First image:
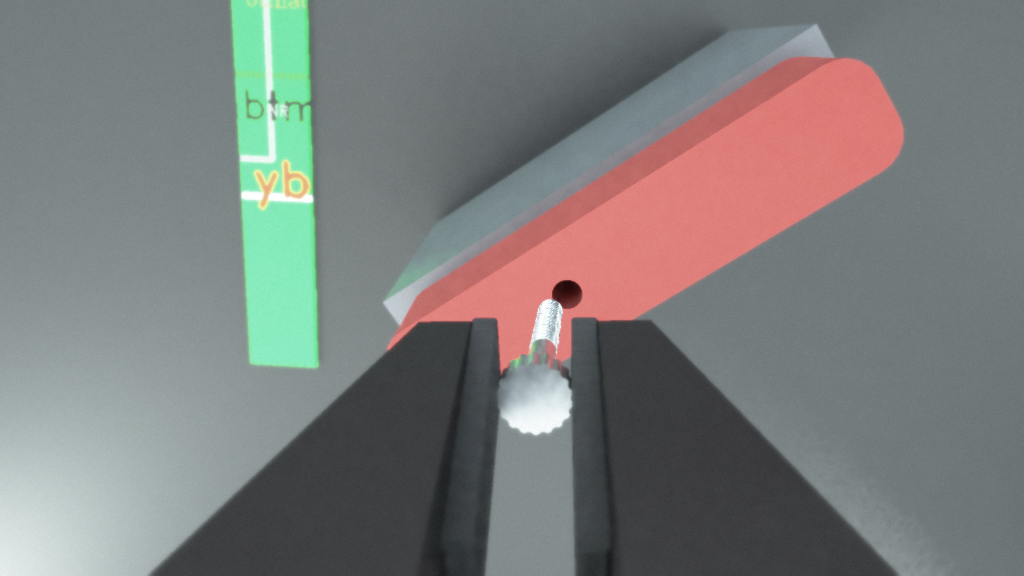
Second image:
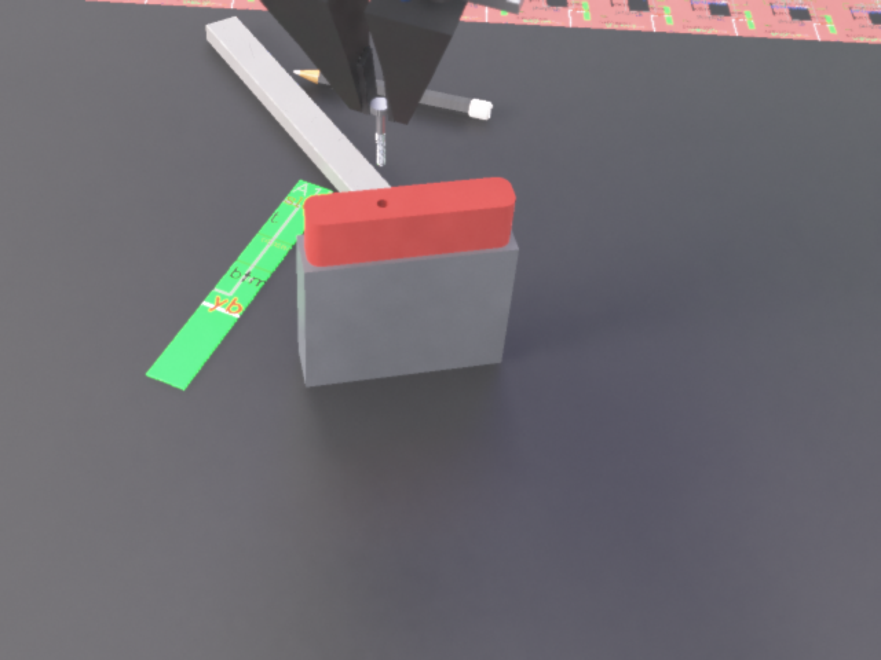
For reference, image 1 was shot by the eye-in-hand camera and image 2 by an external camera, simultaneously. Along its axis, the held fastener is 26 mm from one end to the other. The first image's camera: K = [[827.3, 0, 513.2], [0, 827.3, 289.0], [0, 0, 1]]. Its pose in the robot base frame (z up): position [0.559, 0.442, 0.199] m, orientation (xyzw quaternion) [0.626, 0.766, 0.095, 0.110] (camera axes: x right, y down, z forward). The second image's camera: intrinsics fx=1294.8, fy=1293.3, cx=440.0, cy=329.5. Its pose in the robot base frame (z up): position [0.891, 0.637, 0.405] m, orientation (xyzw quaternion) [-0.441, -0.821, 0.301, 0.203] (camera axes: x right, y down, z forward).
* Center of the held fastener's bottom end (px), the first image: [550, 310]
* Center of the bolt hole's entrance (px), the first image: [567, 294]
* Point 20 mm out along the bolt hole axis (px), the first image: [569, 343]
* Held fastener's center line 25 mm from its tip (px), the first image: [535, 393]
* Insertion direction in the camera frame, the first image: [0.05, -0.28, 0.96]
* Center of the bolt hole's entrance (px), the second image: [382, 203]
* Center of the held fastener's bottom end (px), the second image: [381, 163]
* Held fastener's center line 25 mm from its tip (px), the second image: [380, 106]
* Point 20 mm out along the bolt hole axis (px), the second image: [384, 161]
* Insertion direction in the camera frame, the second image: [-0.07, 0.67, 0.74]
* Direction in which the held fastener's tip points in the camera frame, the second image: [-0.02, 0.68, 0.73]
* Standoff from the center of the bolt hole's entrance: 16.1 mm
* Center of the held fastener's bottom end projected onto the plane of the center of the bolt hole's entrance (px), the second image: [379, 197]
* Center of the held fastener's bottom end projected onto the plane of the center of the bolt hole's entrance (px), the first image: [551, 275]
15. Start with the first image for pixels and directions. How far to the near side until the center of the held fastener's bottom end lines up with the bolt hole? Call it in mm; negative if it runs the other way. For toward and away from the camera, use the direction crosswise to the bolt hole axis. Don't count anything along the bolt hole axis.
-2.9
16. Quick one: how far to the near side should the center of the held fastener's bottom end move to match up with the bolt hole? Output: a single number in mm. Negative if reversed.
-2.9
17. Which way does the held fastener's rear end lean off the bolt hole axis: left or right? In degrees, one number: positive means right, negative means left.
-3
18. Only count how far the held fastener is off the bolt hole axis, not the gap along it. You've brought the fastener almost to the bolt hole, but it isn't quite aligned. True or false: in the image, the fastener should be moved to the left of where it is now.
False
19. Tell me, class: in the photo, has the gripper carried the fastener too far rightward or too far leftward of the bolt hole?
It has carried it too far leftward.
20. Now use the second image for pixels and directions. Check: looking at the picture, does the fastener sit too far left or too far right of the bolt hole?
Too far left
